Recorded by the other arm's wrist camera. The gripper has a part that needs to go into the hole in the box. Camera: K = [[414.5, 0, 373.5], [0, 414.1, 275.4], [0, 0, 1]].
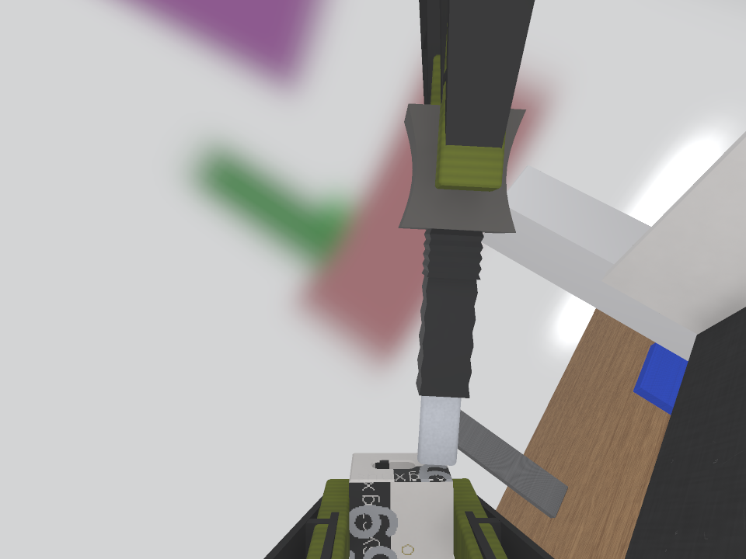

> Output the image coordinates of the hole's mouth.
x=393, y=464

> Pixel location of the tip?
x=436, y=462

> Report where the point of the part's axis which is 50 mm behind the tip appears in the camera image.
x=449, y=282

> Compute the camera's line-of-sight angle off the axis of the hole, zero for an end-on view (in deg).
64°

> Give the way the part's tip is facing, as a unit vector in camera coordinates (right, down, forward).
[-0.05, 0.99, 0.09]

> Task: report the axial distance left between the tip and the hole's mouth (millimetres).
1.6 mm

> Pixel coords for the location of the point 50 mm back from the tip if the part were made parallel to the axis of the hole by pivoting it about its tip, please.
x=435, y=281

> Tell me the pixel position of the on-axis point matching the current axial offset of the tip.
x=393, y=458

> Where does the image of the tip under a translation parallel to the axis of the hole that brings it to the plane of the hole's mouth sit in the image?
x=436, y=467

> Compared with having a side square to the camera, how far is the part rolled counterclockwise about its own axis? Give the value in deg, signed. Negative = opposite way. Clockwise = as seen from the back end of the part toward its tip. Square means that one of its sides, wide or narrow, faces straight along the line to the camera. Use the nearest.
10

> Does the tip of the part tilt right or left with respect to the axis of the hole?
Left

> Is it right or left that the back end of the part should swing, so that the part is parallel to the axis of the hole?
Left

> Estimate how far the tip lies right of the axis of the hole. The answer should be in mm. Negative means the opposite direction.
12.0

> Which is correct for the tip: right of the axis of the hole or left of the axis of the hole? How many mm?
Right, 12.0 mm

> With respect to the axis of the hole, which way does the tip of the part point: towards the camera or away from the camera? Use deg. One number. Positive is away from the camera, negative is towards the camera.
4

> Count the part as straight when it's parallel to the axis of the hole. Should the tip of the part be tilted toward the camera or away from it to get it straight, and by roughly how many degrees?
Toward the camera, 4°

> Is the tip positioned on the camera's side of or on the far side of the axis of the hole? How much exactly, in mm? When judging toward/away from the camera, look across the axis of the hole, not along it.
Camera's side, 1.1 mm

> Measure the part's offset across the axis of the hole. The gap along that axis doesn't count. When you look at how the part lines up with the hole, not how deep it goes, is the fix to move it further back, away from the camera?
Yes

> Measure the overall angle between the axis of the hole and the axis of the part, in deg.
6°
